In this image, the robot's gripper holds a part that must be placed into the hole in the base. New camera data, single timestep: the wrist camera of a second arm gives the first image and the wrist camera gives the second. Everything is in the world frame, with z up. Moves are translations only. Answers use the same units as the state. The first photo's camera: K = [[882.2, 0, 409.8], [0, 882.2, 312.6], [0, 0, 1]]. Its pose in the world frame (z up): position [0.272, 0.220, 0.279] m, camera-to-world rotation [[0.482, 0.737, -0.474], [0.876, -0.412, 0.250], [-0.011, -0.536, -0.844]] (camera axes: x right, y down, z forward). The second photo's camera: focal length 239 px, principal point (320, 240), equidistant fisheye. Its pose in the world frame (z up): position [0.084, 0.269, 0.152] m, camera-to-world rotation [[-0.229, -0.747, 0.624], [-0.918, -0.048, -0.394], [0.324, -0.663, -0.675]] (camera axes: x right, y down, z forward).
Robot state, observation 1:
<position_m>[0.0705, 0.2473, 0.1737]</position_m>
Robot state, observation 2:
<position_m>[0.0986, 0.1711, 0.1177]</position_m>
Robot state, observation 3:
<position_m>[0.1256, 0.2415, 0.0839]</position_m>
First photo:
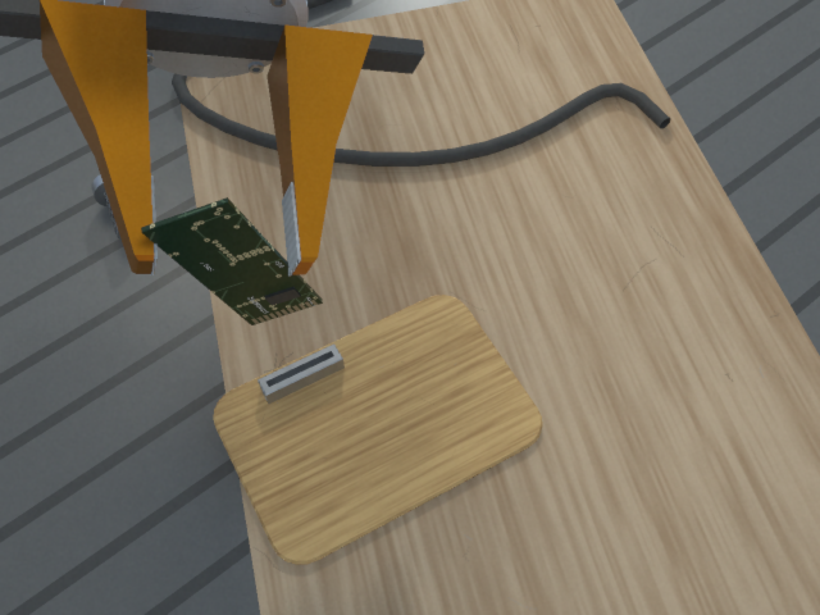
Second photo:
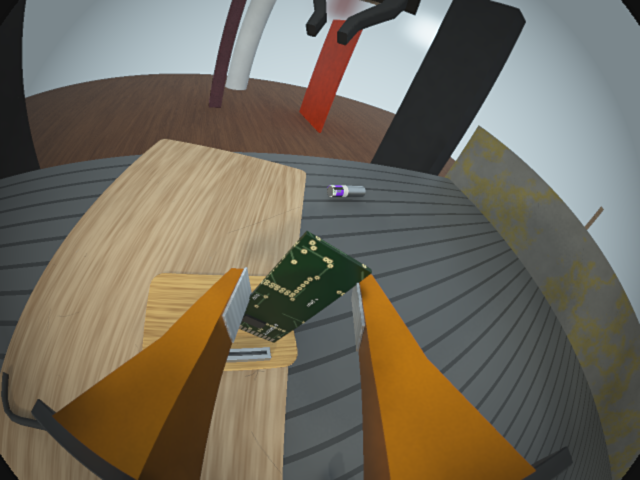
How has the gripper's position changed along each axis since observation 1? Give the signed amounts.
[0.0551, -0.0058, -0.0898]

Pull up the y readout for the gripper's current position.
0.2415 m

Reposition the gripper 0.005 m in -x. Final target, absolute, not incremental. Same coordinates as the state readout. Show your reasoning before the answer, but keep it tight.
Now at [0.1256, 0.2415, 0.0839]
Move by [-0.0050, 0.0000, 0.0000]
x: 0.1256 - 0.0050 = 0.1206
y: 0.2415 + 0.0000 = 0.2415
z: 0.0839 + 0.0000 = 0.0839
Answer: [0.1206, 0.2415, 0.0839]
